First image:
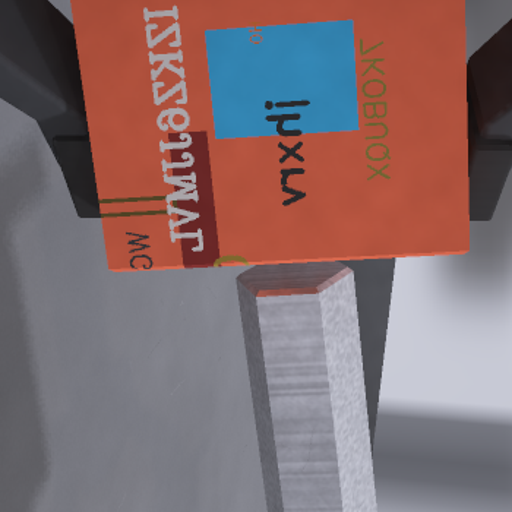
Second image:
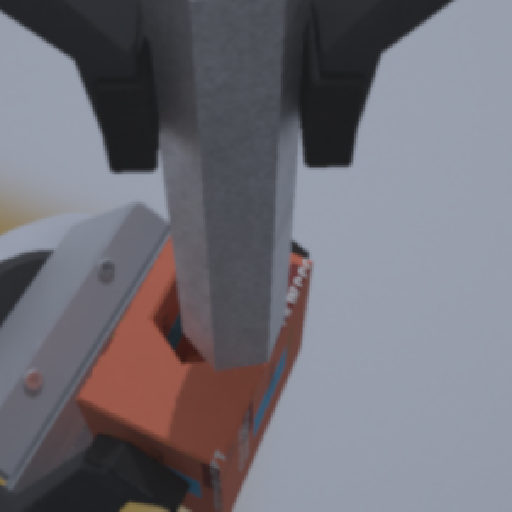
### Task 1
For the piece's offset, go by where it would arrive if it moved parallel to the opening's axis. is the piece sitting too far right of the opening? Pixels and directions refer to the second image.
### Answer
yes

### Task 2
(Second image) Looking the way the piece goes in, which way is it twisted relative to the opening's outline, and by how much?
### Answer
Counterclockwise, 4°

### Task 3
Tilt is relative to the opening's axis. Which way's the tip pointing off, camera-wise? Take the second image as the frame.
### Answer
Toward the camera.

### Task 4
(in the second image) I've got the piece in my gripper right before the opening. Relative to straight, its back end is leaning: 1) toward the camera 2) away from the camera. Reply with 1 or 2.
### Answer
2

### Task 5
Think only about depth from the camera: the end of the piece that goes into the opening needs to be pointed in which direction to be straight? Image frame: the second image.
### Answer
Away from the camera

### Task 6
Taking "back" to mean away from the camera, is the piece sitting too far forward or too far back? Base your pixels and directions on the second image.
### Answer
too far forward

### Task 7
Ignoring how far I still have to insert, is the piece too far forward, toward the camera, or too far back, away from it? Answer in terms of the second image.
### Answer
It's too far forward.
